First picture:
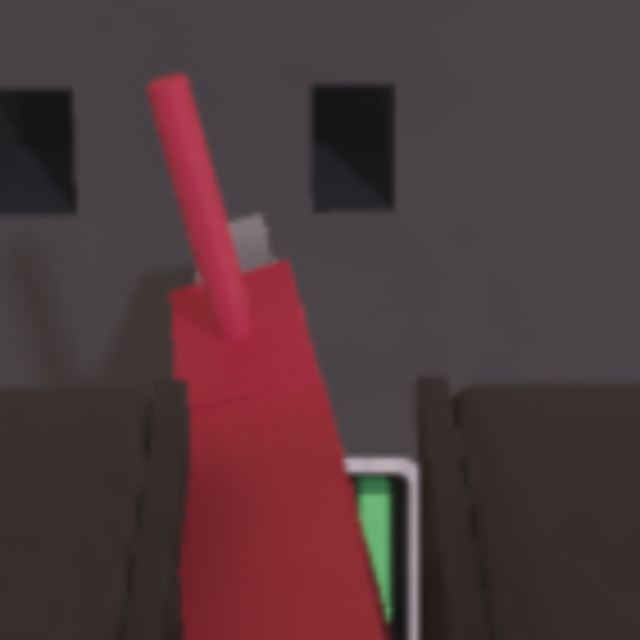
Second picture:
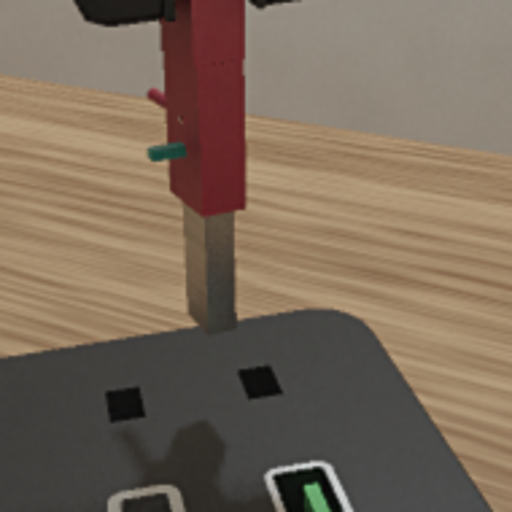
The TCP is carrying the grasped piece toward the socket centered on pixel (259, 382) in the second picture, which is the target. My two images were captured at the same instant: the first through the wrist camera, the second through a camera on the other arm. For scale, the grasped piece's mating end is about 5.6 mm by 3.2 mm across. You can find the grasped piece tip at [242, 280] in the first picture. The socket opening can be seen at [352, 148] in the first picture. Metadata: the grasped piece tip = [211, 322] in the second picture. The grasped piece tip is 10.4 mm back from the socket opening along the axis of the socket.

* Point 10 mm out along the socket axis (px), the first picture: [358, 206]
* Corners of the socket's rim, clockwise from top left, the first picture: [310, 84], [393, 83], [394, 211], [312, 212]
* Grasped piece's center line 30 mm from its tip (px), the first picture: [280, 523]
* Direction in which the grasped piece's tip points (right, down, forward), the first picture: [-0.03, -0.18, 0.98]
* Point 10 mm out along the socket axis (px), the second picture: [253, 304]
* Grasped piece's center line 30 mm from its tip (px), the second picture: [201, 38]
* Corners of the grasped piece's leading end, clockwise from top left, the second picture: [187, 314], [214, 308], [236, 329], [208, 336]
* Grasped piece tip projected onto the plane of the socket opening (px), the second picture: [219, 405]
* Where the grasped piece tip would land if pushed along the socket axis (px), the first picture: [245, 214]
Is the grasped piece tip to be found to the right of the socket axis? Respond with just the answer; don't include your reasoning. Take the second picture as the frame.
No
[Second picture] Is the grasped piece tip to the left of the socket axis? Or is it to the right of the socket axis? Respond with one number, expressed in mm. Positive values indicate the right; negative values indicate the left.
-5
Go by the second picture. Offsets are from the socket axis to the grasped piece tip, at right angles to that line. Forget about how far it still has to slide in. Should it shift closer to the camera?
No
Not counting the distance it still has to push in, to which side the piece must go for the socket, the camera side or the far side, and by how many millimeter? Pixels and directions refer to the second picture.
To the far side, 4 mm.
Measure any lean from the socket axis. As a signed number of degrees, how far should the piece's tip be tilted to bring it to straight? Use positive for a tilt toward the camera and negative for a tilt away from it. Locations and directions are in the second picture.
-2.5°
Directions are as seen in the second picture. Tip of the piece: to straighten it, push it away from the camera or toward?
Away
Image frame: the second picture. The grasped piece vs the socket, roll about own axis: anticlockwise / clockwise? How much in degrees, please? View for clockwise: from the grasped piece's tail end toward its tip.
Anticlockwise, 14.0°
